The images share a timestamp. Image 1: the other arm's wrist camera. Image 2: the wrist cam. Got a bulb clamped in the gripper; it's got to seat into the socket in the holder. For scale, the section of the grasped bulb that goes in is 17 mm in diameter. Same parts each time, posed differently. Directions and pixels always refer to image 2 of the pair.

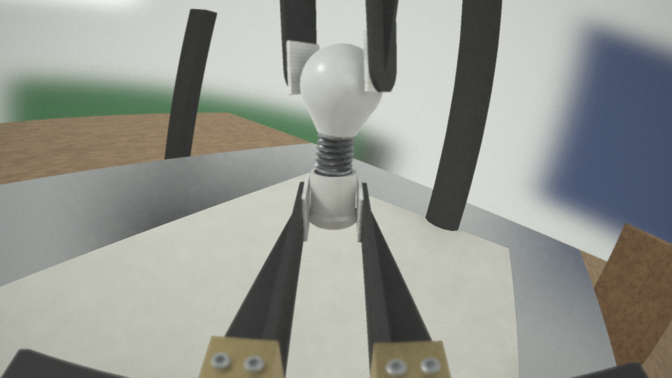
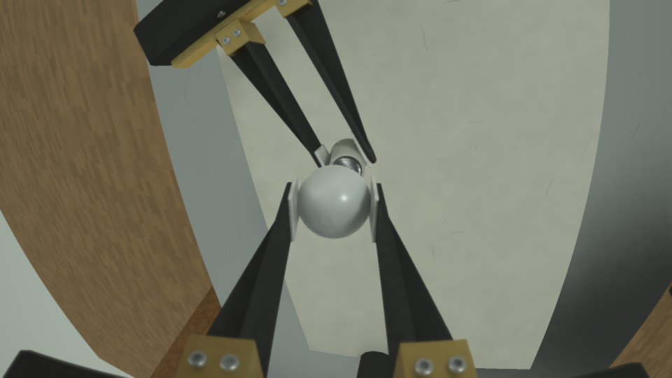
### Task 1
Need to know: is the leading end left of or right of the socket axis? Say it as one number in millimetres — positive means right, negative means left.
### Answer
-0.1

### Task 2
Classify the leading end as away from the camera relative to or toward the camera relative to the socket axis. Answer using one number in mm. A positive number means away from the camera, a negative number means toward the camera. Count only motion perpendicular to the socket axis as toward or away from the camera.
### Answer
-0.2
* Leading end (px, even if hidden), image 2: [346, 170]
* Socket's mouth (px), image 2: [346, 170]

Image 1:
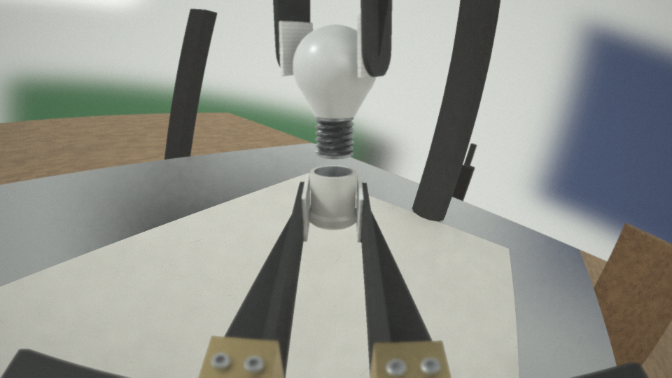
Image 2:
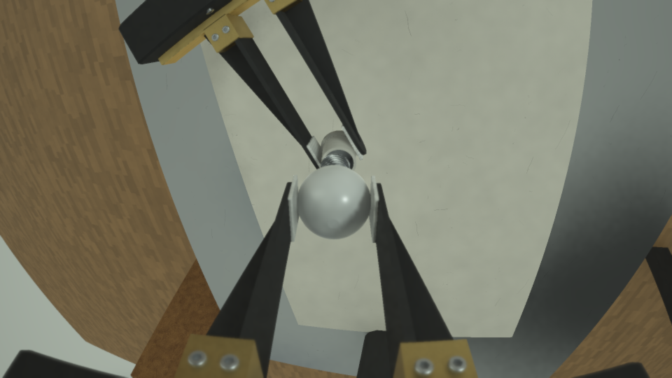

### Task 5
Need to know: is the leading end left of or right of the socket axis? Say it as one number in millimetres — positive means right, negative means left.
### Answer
-2.0

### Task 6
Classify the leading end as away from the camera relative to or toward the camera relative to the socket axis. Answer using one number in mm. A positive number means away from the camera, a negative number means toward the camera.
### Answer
-2.3
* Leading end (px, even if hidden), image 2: [335, 166]
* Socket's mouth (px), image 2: [338, 163]

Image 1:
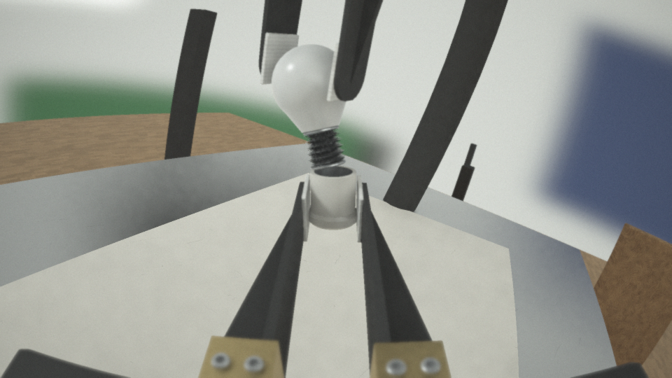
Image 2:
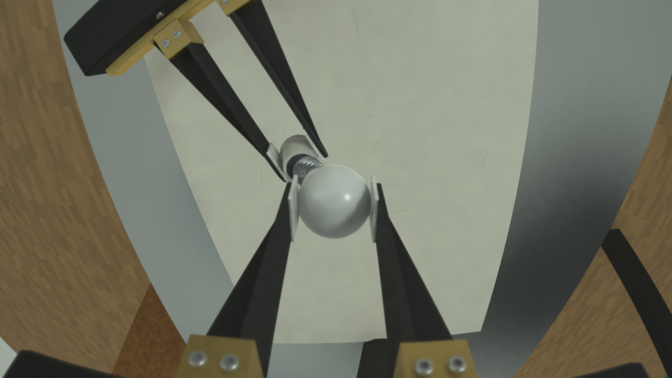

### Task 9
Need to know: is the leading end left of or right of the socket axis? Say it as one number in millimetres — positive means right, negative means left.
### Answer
2.6

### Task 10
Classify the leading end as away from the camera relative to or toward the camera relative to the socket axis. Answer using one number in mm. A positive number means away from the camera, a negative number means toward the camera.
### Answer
0.5
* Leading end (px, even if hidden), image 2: [306, 169]
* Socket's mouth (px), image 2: [301, 167]

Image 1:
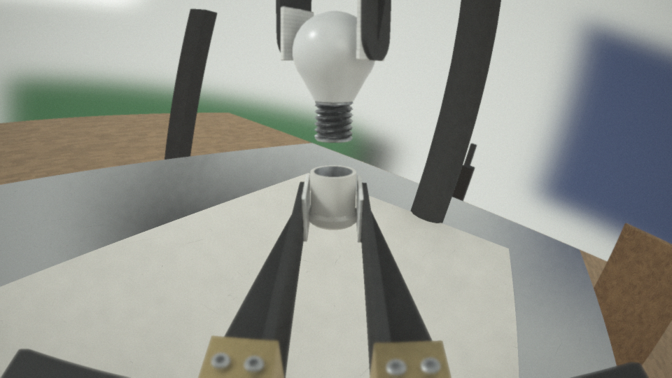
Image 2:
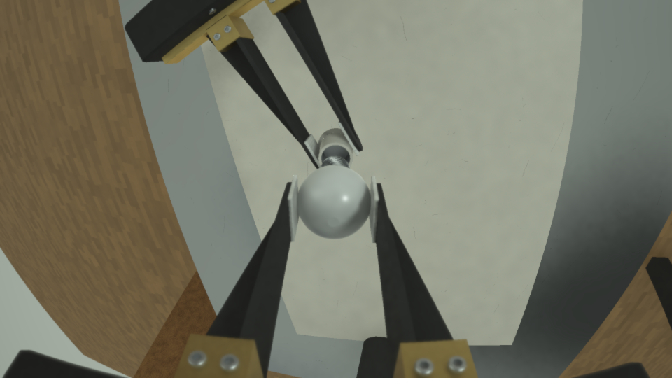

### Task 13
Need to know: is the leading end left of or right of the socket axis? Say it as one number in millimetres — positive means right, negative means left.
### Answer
0.0

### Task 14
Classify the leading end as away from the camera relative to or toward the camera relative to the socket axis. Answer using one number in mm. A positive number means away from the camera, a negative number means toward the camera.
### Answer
0.0
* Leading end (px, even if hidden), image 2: [335, 168]
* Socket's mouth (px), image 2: [335, 158]
